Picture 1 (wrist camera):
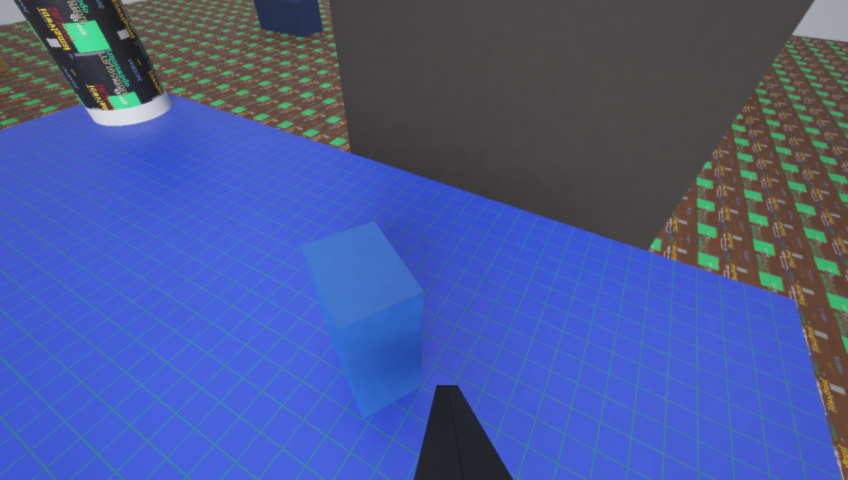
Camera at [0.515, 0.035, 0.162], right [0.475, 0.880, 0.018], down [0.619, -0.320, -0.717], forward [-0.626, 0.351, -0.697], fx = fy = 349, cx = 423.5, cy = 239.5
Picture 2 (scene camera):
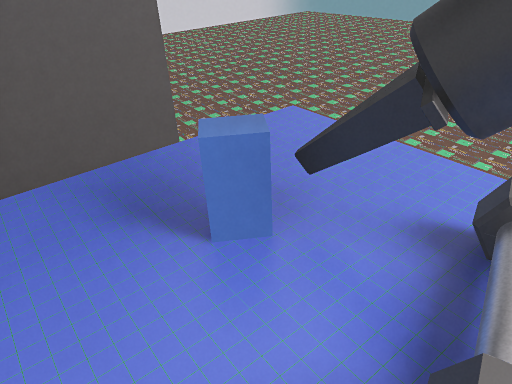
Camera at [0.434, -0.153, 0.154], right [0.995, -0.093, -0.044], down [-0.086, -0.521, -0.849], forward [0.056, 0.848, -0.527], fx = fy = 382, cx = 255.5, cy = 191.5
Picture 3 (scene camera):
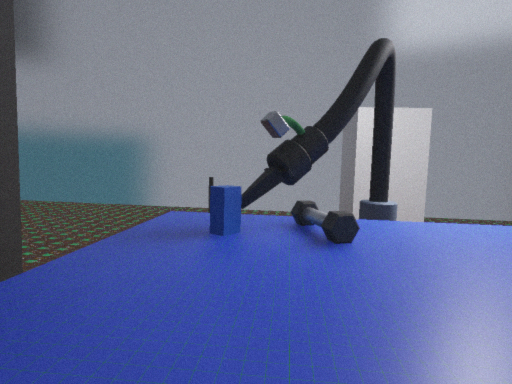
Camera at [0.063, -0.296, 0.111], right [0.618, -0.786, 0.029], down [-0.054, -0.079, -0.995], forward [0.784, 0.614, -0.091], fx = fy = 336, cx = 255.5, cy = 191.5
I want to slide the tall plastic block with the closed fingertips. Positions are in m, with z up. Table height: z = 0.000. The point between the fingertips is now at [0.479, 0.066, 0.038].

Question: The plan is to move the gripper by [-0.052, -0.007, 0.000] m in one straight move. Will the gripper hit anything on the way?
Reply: Yes.
